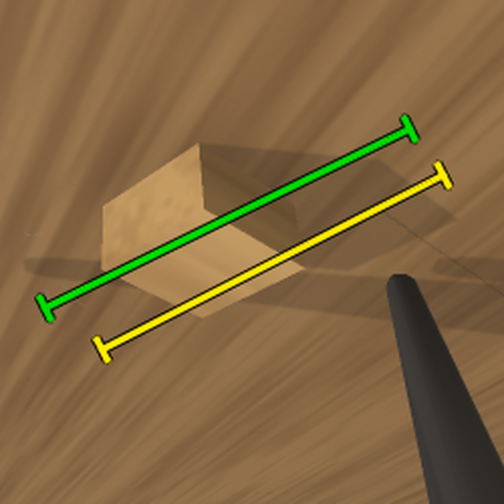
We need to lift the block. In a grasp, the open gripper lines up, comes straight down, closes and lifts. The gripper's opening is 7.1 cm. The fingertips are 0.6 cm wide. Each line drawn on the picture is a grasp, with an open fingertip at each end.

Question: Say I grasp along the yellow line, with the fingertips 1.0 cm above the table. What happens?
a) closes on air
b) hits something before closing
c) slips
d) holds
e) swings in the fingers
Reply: d
